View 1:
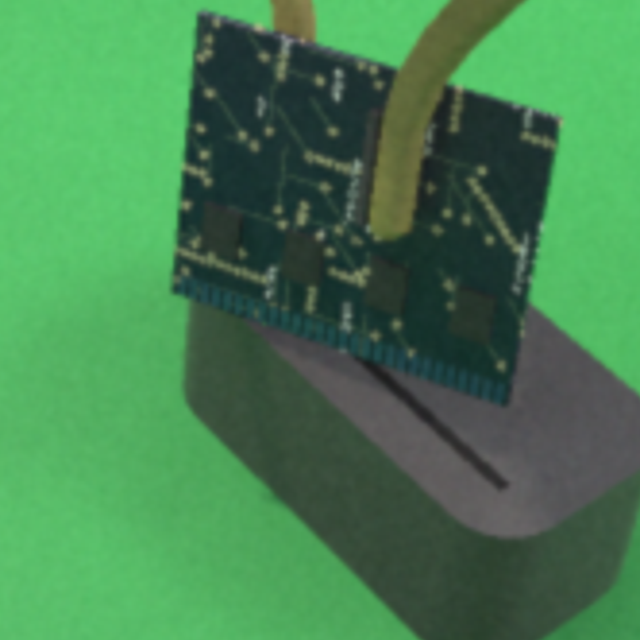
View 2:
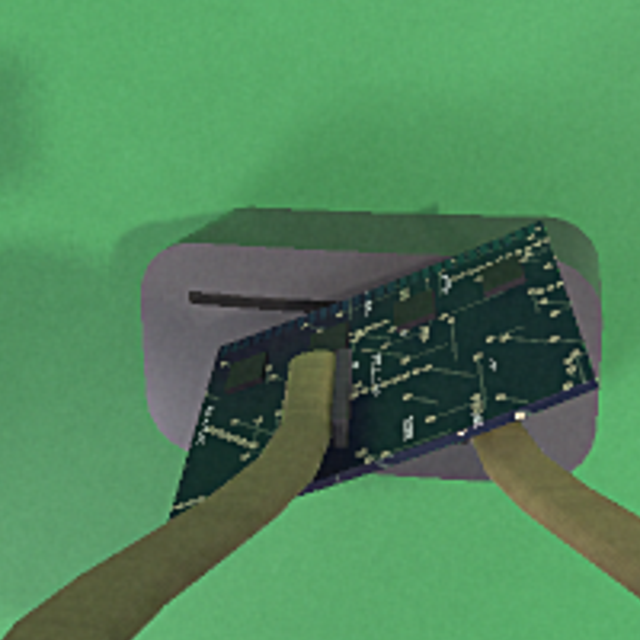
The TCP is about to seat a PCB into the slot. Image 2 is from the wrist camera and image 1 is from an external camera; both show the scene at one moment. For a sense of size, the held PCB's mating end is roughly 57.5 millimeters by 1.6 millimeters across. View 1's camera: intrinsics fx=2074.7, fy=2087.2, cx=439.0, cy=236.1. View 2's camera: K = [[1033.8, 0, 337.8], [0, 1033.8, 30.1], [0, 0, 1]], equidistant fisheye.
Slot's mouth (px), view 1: (377, 371)
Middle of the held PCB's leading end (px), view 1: (336, 347)
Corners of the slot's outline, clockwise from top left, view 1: (254, 267), (266, 261), (510, 484), (499, 491)
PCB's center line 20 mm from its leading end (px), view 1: (352, 232)
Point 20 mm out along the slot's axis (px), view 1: (391, 278)
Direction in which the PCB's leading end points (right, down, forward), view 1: [-0.14, 0.88, 0.45]
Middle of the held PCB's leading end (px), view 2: (377, 290)
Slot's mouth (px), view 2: (352, 309)
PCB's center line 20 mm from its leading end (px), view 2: (376, 353)
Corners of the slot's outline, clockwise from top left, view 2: (189, 291), (526, 309), (525, 323), (190, 303)
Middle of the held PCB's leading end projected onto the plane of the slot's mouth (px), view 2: (382, 284)
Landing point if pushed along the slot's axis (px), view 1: (333, 364)

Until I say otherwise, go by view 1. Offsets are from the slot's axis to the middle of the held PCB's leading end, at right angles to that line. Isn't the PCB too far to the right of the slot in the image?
No

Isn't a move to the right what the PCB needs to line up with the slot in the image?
Yes

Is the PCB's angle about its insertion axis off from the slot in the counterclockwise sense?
Yes.

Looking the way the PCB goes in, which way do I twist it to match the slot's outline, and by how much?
Clockwise, 22.8°

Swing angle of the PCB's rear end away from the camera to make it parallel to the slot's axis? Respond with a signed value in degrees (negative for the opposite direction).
-15.2

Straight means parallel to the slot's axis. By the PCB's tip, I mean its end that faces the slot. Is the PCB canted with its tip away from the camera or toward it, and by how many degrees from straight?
Tip toward the camera, 15.2°

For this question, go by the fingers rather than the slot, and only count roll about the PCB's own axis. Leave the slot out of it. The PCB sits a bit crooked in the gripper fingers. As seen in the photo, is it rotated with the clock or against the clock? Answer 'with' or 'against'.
against

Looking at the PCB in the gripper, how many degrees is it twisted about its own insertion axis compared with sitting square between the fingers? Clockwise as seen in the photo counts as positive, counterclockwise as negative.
-22.8°

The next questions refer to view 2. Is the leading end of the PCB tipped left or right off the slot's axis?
Left
